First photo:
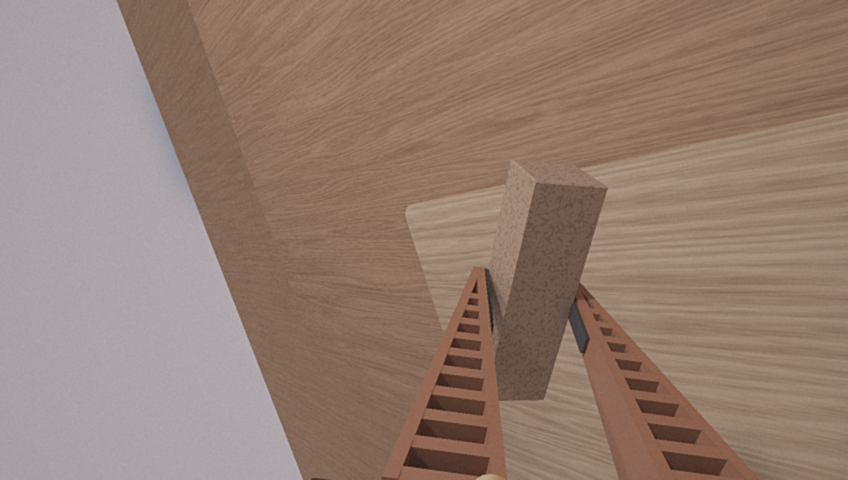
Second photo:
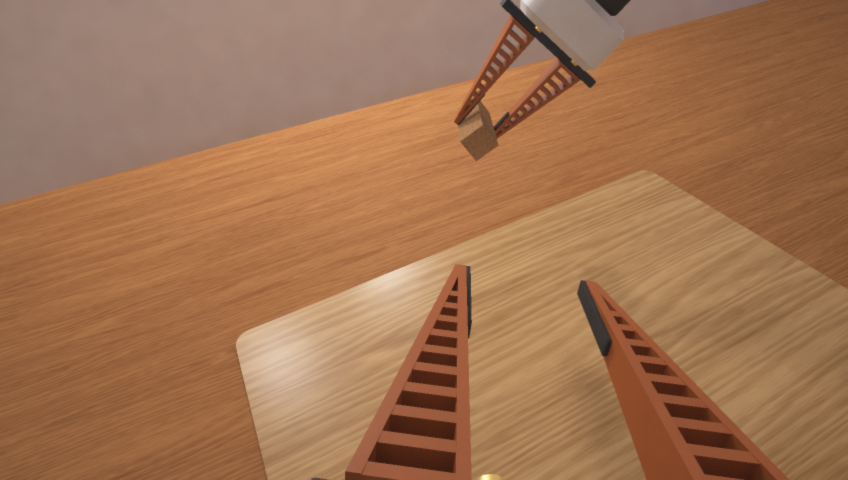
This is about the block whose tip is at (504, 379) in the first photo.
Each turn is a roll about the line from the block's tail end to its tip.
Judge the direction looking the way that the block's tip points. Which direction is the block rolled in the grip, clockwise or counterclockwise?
Counterclockwise
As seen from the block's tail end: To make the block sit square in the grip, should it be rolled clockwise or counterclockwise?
Clockwise
